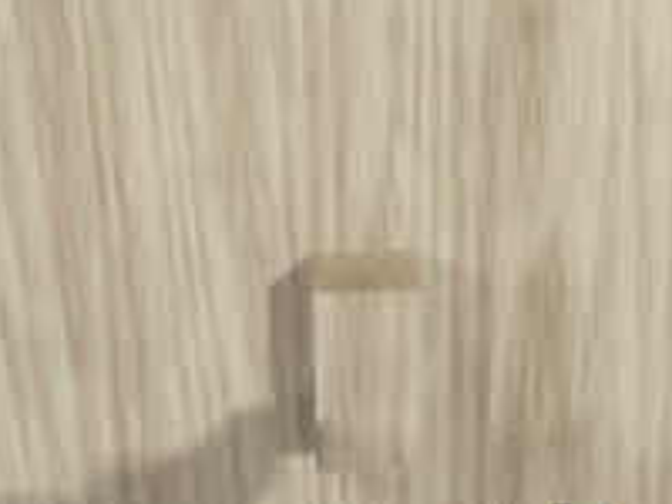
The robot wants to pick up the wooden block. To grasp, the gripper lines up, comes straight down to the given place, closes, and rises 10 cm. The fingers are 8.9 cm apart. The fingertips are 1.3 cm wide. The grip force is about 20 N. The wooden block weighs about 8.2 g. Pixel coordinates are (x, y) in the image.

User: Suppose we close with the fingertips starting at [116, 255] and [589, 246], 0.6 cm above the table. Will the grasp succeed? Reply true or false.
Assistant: true
